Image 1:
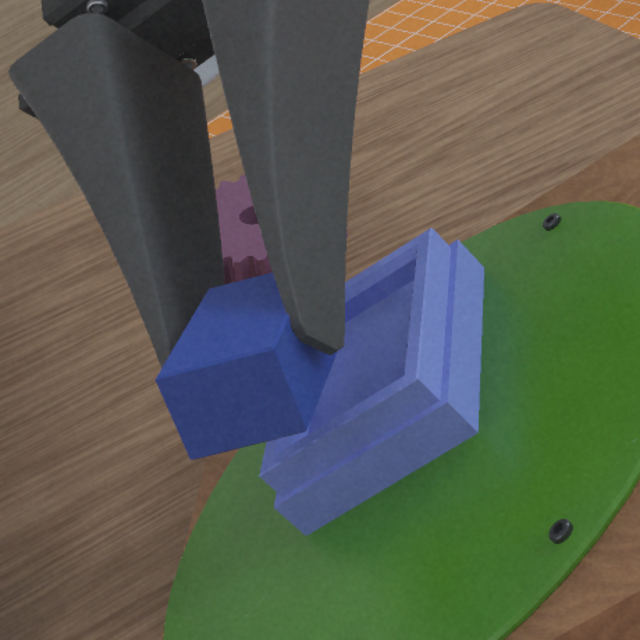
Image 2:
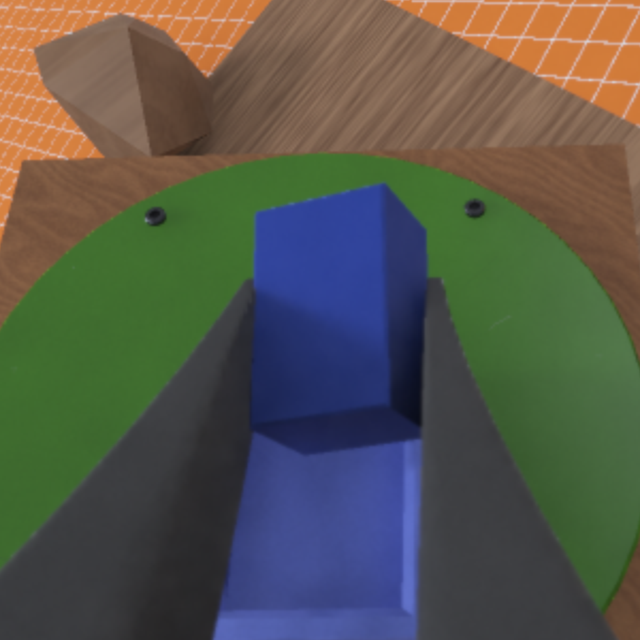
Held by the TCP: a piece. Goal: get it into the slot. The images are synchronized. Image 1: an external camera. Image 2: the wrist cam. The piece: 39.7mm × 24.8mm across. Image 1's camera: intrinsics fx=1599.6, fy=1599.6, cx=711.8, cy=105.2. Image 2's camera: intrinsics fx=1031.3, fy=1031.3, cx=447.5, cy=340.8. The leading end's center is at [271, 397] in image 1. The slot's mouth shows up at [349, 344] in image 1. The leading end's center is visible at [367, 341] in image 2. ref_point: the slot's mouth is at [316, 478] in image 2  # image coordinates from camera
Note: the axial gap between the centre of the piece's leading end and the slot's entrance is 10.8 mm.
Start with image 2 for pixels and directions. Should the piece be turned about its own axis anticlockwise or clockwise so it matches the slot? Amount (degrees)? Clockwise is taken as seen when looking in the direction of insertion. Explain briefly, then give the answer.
Across its leading end, its midline runs from [366, 246] to [369, 444]
Matched to the slot, that would run from [366, 246] to [369, 444]
So it's rolled about 0°
Answer: 0°

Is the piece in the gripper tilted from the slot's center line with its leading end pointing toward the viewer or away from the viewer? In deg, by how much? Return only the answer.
away, 5°

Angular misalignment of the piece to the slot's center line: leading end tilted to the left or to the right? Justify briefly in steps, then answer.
Leading end at [367, 341]
20 mm back along its center line: [317, 302]
If it were straight, that would be at [355, 279]
The difference has a component of 43.2 px to the left
At about 6.08 px/mm, that's 43.2 / 6.08 = 7.1 mm
Its tail end leans asin(7.1 / 20) = 21° that way, so its leading end points to the right
Answer: right

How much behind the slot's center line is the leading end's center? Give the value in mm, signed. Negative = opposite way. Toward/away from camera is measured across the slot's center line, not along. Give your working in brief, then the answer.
Image 2: leading end at [367, 341], slot at [316, 478]
Image 1: leading end at [271, 397], slot at [349, 344]
Let g be the gap along the axis, d the offset away from image 2's camera, and s the offset to the right in image 2
s ≈ 15.1 mm
In image 2 it looks 20.2 mm out along the axis: 0.42 g + 0.9 d - 0.09 s = 20.2
In image 1 it looks 3.6 mm out along the axis: 0.91 g - 0.41 d + 0.1 s = 3.6
Solving: g = 10.8 mm, d = 18.9 mm
Answer: +18.9
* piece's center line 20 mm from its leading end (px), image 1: [238, 316]
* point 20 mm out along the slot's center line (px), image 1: [291, 286]
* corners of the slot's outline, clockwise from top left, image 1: [307, 317], [410, 252], [397, 374], [282, 444]
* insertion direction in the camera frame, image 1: [0.54, 0.70, 0.46]
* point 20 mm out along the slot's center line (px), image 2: [299, 429]
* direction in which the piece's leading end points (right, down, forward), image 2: [0.35, 0.32, 0.88]
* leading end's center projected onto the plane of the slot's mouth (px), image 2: [373, 370]
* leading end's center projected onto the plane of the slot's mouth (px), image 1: [305, 428]

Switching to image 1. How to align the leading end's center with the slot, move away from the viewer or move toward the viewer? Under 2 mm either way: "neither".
away

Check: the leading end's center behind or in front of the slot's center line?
in front
